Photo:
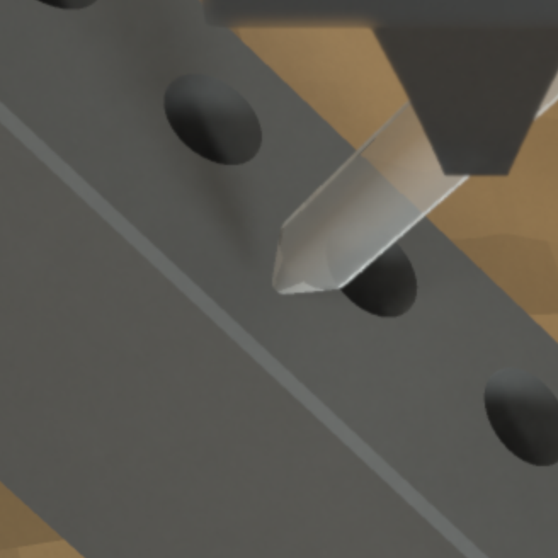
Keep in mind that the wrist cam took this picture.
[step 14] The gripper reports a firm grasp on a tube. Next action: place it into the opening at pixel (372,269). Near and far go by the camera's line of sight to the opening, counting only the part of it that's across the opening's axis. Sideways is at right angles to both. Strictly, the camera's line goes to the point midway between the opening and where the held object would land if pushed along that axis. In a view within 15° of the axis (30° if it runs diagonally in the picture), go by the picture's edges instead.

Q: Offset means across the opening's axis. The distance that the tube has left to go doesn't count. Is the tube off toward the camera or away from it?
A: toward
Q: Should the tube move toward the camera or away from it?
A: away
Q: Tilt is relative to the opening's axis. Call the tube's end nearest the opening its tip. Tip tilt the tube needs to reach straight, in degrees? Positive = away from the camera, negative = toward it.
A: -6.4°
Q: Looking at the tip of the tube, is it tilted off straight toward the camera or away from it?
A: Away
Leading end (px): (281, 284)
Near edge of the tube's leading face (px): (275, 289)
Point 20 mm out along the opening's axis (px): (487, 165)
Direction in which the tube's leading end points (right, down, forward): [-0.56, 0.50, 0.67]
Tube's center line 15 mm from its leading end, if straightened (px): (368, 201)
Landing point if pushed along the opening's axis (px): (265, 299)
